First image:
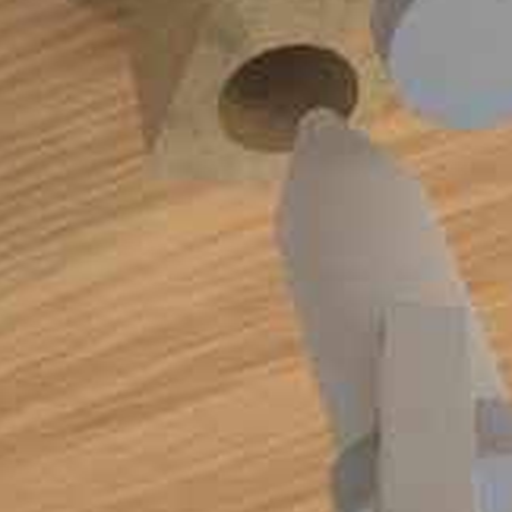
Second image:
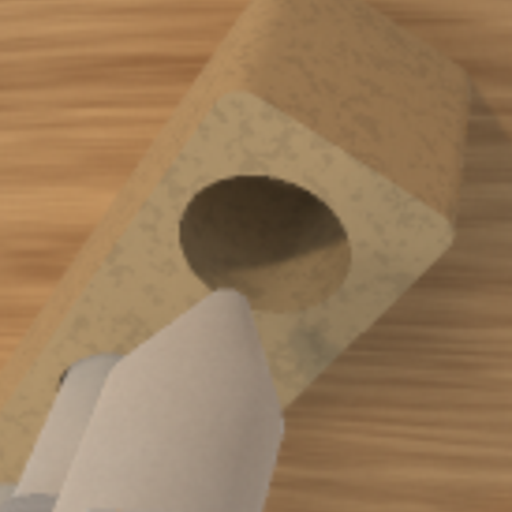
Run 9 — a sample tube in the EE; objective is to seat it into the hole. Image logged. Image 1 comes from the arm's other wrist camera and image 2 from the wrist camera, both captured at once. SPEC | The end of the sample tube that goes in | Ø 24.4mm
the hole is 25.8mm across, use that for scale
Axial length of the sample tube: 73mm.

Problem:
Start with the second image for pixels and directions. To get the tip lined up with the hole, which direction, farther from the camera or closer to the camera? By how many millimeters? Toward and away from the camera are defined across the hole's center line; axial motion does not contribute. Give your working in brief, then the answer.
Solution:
The second image: tip at (229, 304), hole at (264, 246)
The first image: tip at (317, 121), hole at (288, 101)
Let g be the gap along the axis, d the offset away from the second image's camera, and s the offset to the right in the second image
s ≈ -2.2 mm
In the second image it looks 9.5 mm out along the axis: 0.64 g + 0.77 d + 0.01 s = 9.5
In the first image it looks 4.7 mm out along the axis: 0.69 g - 0.69 d - 0.24 s = 4.7
Solving: g = 10.1 mm, d = 4.0 mm
So: closer, 4.0 mm
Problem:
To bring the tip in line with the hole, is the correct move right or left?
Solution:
right
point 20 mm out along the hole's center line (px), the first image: (315, 180)
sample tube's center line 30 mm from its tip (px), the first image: (363, 255)
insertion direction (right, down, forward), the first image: [-0.26, -0.81, 0.53]
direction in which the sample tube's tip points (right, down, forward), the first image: [-0.26, -0.81, 0.53]
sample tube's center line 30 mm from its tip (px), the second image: (177, 457)
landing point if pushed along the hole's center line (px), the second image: (243, 261)
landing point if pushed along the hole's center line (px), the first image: (303, 83)
